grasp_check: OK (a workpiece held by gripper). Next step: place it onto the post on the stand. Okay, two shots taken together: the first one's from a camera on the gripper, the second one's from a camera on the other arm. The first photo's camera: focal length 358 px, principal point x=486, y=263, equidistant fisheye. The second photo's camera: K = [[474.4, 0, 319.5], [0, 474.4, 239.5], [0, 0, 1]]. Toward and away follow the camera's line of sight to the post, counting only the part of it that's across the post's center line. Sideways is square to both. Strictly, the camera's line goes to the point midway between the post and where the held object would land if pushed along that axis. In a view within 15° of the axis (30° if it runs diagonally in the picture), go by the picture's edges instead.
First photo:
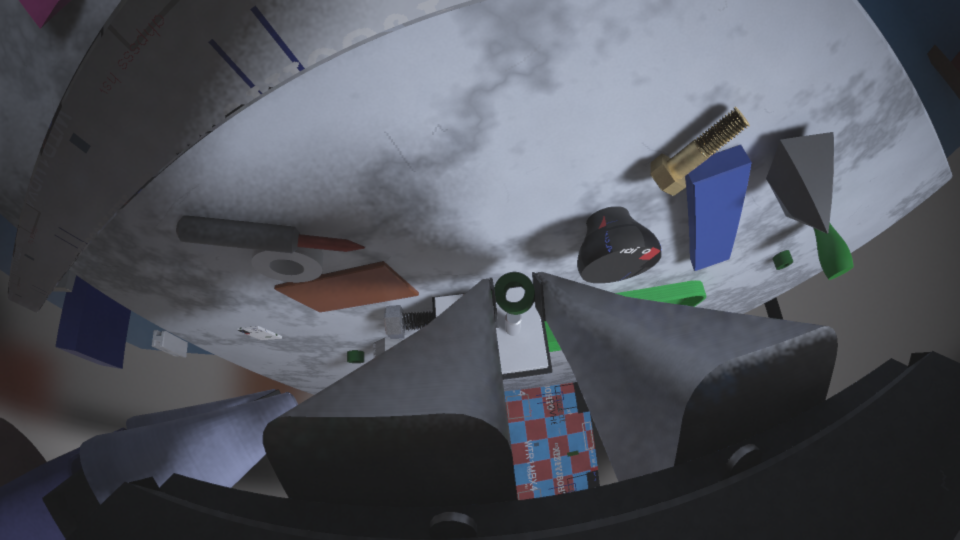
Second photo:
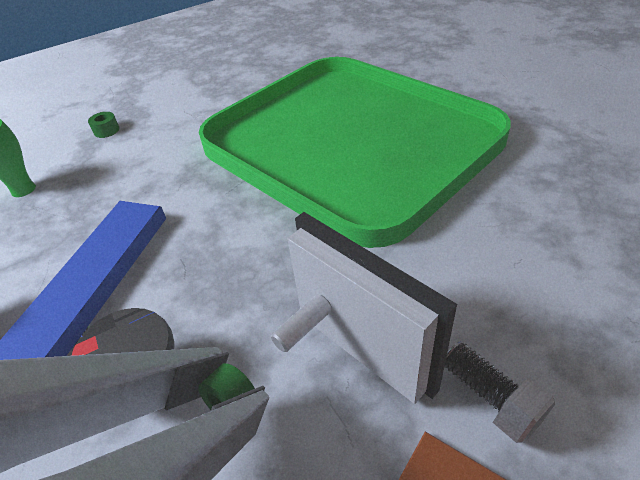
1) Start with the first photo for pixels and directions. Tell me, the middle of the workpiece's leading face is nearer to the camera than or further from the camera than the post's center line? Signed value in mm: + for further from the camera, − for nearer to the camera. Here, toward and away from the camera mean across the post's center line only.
+4.8
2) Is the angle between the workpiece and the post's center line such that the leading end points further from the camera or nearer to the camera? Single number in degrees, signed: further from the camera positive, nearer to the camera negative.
+10.3
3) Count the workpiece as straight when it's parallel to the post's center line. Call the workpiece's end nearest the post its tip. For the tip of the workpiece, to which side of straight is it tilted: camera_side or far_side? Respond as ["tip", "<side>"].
["tip", "far_side"]
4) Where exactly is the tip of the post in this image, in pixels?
x=513, y=316
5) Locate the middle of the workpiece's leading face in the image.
x=516, y=295
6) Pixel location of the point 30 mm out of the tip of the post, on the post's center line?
x=515, y=296
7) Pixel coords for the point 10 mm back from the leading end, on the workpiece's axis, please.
x=513, y=291
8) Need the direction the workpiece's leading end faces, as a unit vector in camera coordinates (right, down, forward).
[0.17, 0.25, 0.95]
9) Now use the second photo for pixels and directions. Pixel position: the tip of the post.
x=277, y=344
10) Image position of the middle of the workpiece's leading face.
x=239, y=383
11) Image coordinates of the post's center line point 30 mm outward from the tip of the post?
x=207, y=406
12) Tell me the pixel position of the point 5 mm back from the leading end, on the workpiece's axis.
x=228, y=393
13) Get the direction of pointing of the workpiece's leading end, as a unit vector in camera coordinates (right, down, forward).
[0.59, -0.49, 0.64]
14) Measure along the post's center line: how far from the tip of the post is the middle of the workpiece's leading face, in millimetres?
17.2 mm
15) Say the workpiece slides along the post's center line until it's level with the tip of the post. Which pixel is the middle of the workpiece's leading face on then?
x=277, y=349
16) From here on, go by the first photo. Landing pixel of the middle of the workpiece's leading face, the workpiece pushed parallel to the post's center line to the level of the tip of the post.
x=515, y=307
